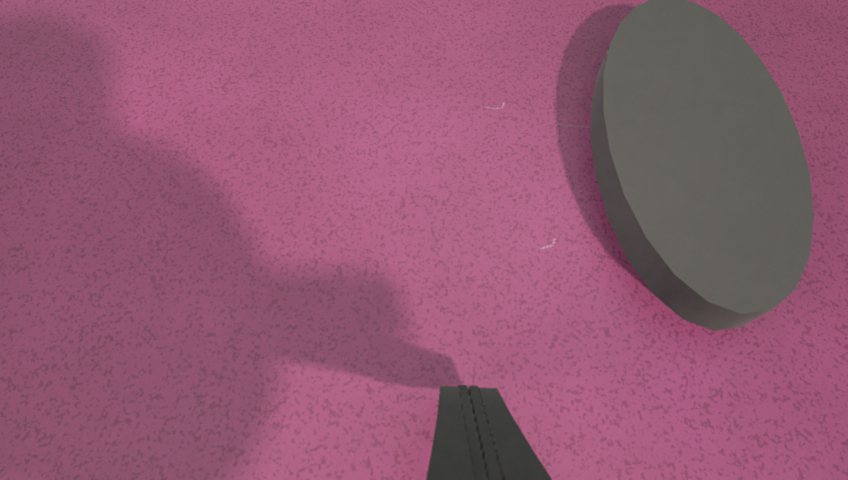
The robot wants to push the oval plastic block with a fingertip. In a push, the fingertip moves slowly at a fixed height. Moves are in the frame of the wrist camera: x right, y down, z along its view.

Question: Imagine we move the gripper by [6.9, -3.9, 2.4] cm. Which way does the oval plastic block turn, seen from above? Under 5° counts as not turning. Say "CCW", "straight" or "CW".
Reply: CCW

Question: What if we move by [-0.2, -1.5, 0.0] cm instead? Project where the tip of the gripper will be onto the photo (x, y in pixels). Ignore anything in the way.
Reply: [457, 334]

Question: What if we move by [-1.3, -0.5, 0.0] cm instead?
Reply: [411, 375]

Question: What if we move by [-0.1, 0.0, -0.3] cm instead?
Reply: [463, 401]

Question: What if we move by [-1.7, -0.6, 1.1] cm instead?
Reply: [396, 357]

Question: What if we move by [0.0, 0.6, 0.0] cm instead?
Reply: [467, 421]
